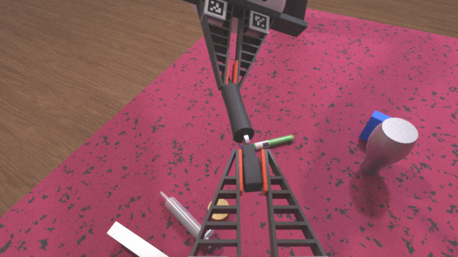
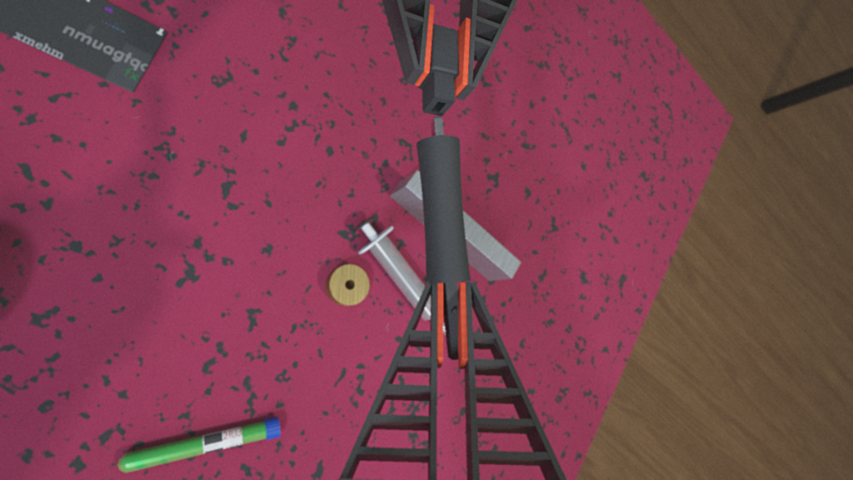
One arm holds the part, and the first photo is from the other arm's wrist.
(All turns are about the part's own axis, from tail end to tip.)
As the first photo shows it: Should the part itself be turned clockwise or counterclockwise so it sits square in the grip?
clockwise
